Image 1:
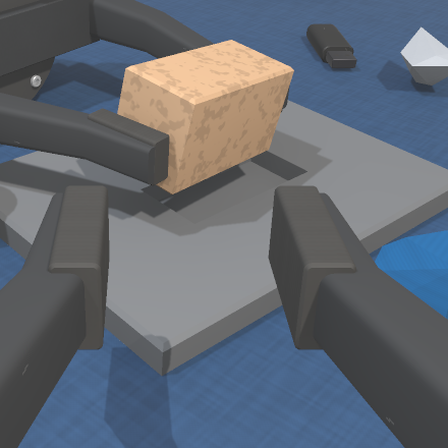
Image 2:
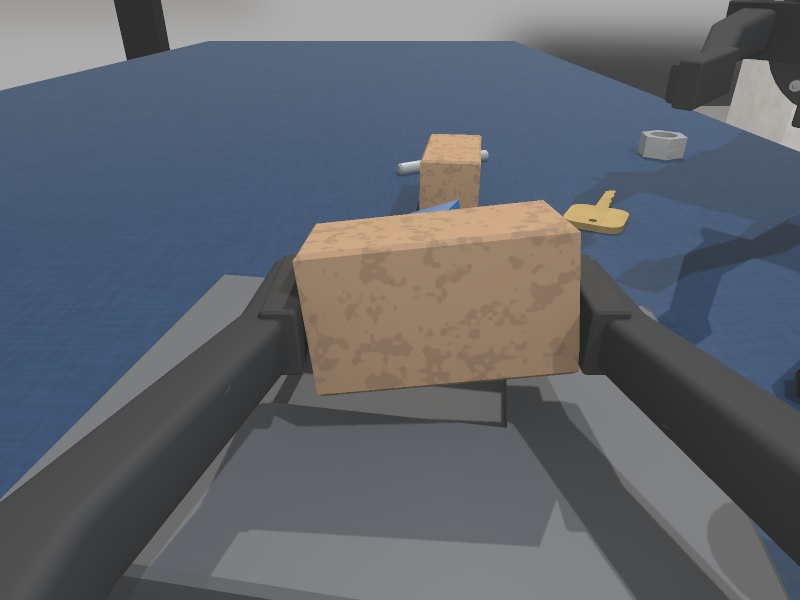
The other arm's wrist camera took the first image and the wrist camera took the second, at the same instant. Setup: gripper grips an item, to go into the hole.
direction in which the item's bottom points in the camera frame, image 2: [0.11, 0.92, 0.37]
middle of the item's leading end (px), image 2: (443, 357)
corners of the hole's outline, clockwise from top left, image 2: (307, 340), (506, 359), (506, 427), (272, 402)
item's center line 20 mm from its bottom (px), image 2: (435, 277)
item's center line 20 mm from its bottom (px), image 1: (206, 100)
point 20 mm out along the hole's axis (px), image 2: (395, 311)
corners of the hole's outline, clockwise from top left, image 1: (140, 189), (252, 143), (308, 171), (194, 224)
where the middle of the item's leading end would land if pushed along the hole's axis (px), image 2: (441, 397)
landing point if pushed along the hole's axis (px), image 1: (190, 185)
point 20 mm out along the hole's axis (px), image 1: (231, 128)
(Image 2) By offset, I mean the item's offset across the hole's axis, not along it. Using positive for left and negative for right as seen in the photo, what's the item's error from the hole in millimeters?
-11 mm
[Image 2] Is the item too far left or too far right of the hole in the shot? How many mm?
Right, 11 mm
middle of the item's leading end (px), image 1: (192, 155)
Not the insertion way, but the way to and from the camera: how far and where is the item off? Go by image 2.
7 mm too close to the camera
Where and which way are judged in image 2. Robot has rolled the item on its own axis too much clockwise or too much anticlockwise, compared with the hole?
anticlockwise
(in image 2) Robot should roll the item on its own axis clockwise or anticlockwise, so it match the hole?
clockwise
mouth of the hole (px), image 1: (226, 180)
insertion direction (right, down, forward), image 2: [0.00, 0.88, 0.48]
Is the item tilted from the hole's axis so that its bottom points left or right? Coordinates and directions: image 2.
right
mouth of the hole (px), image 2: (395, 379)
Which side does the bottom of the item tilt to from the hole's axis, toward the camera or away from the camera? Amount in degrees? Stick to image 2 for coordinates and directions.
toward, 7°
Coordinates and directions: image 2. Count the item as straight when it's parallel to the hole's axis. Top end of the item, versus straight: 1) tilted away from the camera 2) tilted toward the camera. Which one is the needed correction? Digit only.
2
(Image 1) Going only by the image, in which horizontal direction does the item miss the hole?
Leftward
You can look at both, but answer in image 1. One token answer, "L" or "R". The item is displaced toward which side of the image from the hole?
L
